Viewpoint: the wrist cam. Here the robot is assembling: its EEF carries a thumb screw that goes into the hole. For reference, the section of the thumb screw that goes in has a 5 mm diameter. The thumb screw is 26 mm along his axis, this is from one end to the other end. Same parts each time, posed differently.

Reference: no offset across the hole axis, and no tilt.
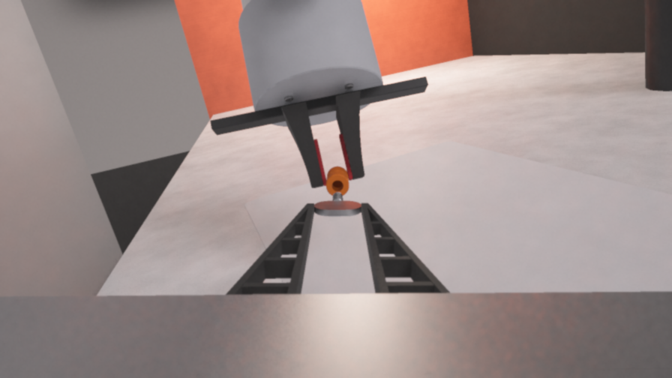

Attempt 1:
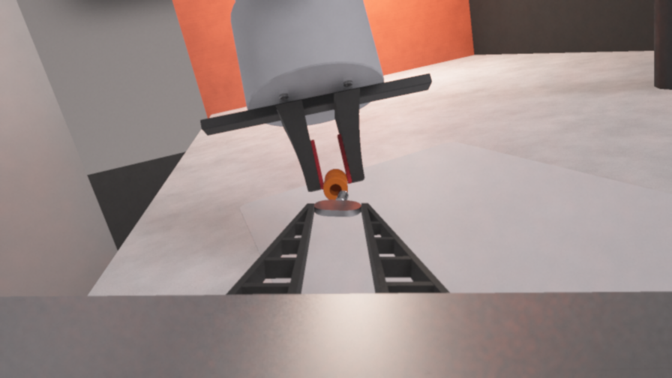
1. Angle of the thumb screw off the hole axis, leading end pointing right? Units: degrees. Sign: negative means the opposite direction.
9

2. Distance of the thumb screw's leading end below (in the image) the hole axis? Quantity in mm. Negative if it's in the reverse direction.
1

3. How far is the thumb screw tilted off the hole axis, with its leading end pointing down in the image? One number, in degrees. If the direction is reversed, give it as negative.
-2

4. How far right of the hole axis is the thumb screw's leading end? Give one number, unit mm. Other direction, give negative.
4

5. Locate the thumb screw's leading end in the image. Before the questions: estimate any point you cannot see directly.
[343, 195]

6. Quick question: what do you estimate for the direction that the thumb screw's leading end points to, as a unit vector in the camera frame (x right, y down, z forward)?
[0.15, -0.27, 0.95]

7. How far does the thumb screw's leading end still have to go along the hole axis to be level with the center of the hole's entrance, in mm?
Can't tell exactly from nearly end-on: about 0 to 15 mm. A side view would settle it.

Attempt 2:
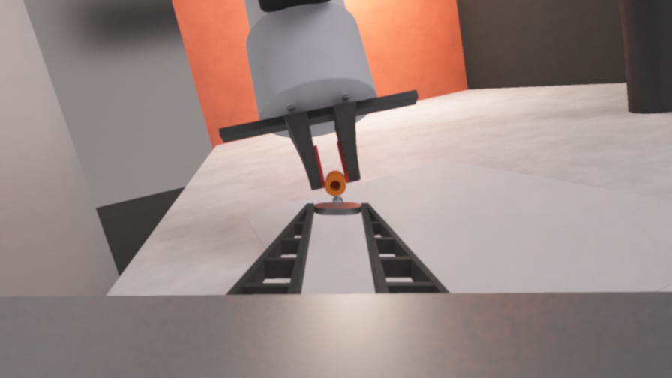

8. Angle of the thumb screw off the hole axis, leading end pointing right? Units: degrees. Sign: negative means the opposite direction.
0

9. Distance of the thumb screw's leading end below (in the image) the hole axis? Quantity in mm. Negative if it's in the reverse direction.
1

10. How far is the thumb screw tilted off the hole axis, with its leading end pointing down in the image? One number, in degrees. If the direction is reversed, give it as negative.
0

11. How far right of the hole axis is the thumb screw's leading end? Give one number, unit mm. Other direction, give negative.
1

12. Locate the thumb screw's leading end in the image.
[337, 200]

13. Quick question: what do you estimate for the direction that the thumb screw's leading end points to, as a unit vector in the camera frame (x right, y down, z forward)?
[-0.01, -0.15, 0.99]

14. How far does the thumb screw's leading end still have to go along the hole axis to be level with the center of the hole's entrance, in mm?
Can't tell exactly from nearly end-on: about 23 to 49 mm. A side view would settle it.

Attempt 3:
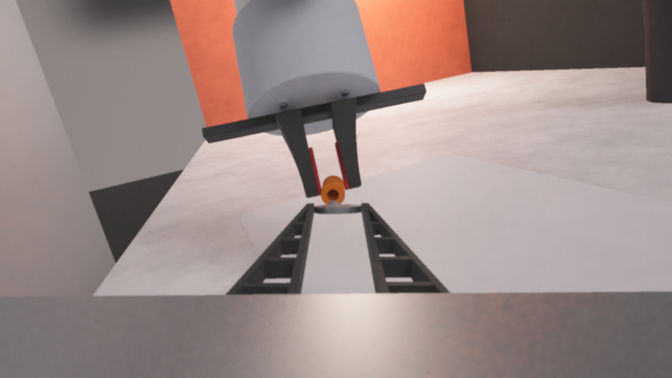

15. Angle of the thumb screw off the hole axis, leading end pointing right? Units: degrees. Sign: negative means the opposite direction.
-7

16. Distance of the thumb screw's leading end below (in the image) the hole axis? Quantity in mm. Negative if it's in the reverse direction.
2

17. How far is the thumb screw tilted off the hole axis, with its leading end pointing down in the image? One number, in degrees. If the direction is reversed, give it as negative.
9

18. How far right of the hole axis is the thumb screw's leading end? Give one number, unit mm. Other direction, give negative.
0

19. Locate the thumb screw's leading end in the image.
[332, 205]

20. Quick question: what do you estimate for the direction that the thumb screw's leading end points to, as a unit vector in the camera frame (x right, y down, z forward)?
[-0.13, -0.03, 0.99]

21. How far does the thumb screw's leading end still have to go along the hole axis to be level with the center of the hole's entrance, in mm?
Can't tell exactly from nearly end-on: about 0 to 20 mm. A side view would settle it.

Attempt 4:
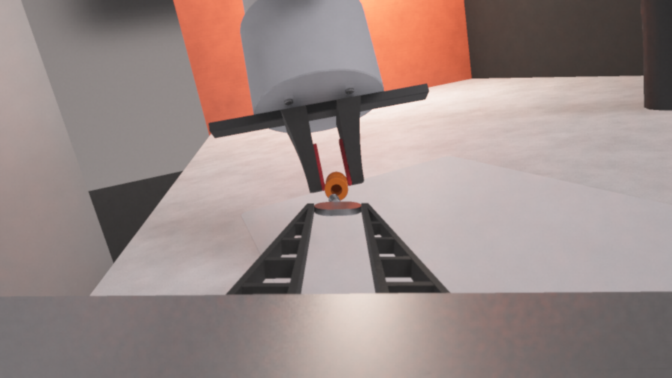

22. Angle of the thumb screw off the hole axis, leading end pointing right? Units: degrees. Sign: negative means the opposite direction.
-6

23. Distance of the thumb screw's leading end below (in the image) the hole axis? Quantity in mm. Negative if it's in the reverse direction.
1

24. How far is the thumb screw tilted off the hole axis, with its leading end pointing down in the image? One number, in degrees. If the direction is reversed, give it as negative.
0

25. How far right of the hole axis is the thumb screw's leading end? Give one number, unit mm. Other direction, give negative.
-1

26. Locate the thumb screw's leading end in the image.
[333, 199]

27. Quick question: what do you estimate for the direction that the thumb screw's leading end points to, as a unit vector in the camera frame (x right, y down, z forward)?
[-0.12, -0.19, 0.98]

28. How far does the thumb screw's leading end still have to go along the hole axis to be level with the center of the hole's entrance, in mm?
Can't tell exactly from nearly end-on: about 2 to 25 mm. A side view would settle it.

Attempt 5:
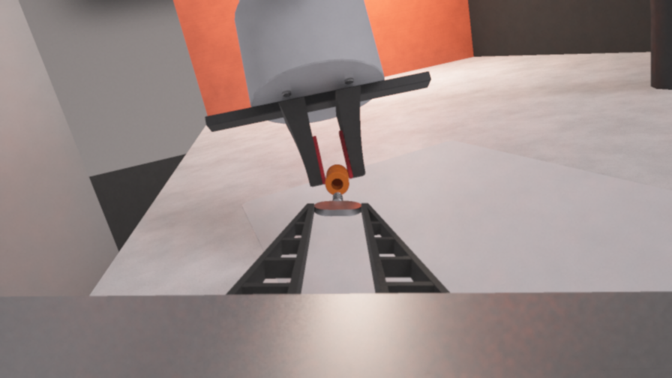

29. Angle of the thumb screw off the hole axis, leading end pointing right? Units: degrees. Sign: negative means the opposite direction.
0

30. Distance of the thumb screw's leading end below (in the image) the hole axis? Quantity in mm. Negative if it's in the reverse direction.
3

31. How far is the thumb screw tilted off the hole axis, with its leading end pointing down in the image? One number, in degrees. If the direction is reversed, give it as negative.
0

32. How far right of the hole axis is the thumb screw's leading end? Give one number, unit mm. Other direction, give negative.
0

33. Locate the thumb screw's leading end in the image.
[337, 197]

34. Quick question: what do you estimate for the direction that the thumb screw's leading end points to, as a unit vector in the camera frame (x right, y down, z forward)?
[-0.01, -0.23, 0.97]

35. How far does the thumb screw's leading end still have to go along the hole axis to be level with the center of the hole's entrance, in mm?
Can't tell exactly from nearly end-on: about 0 to 20 mm. A side view would settle it.

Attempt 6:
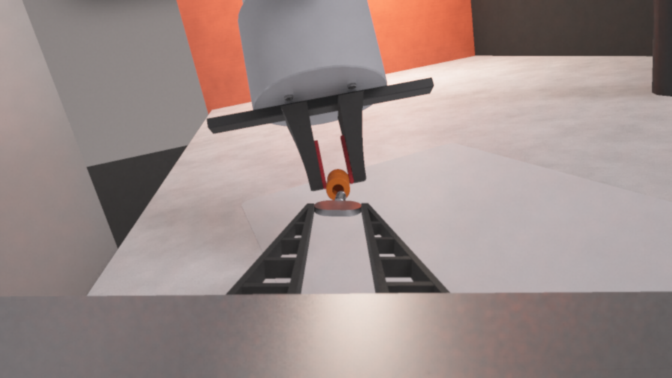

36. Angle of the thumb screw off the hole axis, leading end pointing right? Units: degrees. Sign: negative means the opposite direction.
5

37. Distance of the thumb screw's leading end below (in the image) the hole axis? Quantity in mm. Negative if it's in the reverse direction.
0

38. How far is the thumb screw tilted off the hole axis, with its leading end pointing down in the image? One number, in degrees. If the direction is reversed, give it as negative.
-1

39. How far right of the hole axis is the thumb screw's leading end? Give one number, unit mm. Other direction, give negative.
1

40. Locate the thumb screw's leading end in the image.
[341, 196]

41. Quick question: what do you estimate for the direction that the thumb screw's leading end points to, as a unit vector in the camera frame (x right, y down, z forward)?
[0.08, -0.25, 0.97]

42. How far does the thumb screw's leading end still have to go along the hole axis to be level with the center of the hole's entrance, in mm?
Can't tell exactly from nearly end-on: about 0 to 20 mm. A side view would settle it.

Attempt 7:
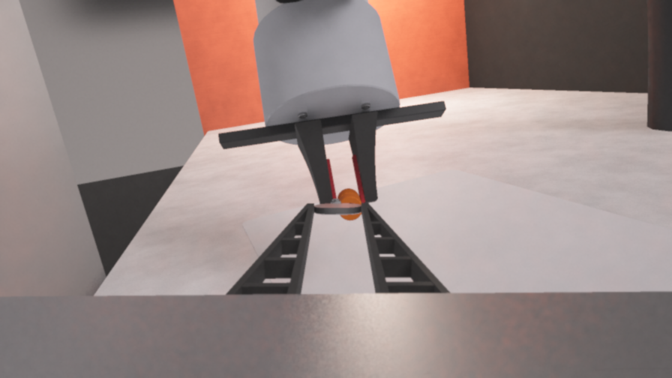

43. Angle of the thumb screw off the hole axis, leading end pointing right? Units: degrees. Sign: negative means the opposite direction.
-2

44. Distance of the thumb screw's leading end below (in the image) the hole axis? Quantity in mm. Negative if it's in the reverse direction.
-5

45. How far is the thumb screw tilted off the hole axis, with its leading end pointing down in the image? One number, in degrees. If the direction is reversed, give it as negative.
6

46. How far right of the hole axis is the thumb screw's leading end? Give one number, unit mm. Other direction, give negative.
-7

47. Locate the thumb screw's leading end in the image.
[335, 203]

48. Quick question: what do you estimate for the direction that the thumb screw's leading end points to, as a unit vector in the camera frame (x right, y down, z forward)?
[-0.06, -0.08, 1.00]

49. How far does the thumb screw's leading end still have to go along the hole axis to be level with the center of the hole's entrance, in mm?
Can't tell exactly from nearly end-on: about 0 to 16 mm. A side view would settle it.
